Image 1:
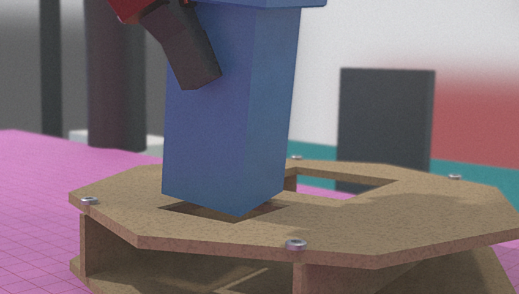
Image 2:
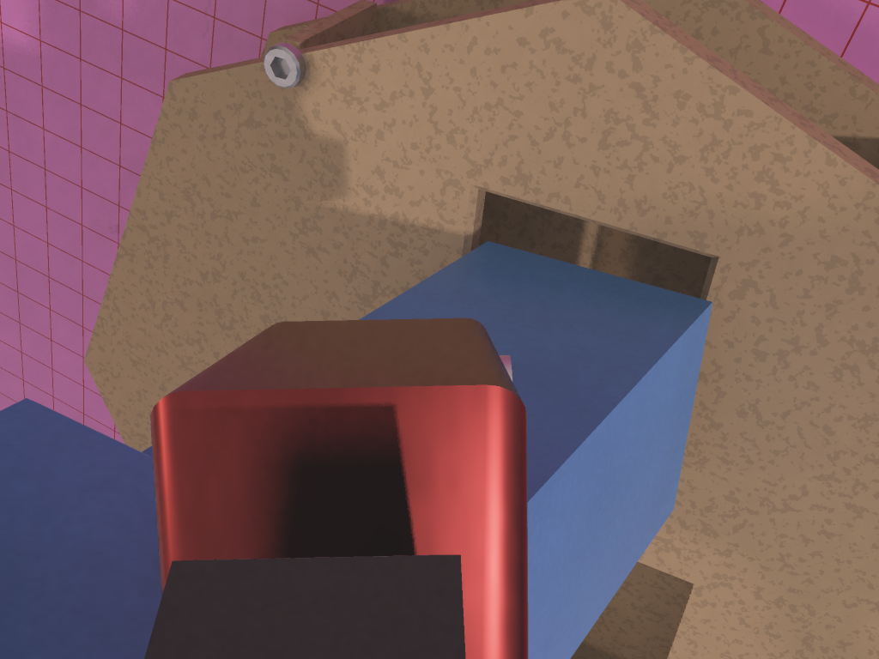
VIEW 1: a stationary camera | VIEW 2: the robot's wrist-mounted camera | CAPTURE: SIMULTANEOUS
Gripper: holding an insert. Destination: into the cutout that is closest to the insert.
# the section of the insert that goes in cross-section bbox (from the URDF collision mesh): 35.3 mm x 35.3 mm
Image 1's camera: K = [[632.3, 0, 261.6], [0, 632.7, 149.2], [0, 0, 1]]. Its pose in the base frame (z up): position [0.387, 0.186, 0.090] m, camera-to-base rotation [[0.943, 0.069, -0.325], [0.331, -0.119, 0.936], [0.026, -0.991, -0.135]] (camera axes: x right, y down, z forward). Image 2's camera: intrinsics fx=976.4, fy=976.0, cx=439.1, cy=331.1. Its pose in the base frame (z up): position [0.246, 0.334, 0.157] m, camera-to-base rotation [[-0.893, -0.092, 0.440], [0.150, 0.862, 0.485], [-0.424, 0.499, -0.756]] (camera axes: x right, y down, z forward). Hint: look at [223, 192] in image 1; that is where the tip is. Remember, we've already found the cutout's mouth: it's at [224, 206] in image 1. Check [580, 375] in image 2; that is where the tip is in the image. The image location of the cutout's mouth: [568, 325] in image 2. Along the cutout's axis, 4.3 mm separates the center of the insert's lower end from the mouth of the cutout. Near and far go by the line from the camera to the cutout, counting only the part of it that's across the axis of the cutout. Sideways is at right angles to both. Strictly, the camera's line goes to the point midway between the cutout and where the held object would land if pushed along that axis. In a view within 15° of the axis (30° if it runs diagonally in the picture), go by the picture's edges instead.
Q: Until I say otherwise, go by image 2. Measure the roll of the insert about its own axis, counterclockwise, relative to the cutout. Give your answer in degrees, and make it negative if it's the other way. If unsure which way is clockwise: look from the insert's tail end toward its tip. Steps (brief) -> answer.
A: Across its tip, its midline runs from [481, 342] to [692, 411]
Matched to the cutout, that would run from [482, 332] to [689, 422]
So it's rolled about 6° counterclockwise
=> 6
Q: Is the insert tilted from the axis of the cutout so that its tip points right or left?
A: Right
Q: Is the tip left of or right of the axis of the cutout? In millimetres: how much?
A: 5.6 mm right
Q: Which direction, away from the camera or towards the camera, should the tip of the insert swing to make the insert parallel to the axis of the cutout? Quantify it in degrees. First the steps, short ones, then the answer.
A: Tip at [580, 375]
10 mm back along its center line: [551, 403]
If it were straight, that would be at [559, 411]
The difference has a component of 2.7 px towards the camera
At about 5.24 px/mm, that's 2.7 / 5.24 = 0.5 mm
Its tail end leans asin(0.5 / 10) = 3° that way, so its tip points away from the camera
=> 3° towards
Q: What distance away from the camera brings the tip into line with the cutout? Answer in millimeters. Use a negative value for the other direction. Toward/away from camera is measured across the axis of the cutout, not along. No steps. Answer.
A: -3.7
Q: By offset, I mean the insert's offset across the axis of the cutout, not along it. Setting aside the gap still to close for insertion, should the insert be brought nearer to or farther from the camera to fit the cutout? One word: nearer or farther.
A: nearer
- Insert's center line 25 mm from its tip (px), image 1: [228, 132]
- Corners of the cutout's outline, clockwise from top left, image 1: [159, 207], [216, 193], [287, 205], [233, 222]
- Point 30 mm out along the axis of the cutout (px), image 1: [225, 130]
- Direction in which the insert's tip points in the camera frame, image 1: [-0.09, 0.95, 0.29]
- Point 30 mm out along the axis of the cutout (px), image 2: [494, 438]
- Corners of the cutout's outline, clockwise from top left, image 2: [475, 191], [710, 260], [655, 450], [453, 377]
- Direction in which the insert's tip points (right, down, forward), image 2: [0.54, -0.37, 0.76]
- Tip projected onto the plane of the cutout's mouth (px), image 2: [589, 360]
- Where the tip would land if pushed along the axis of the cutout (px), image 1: [223, 202]
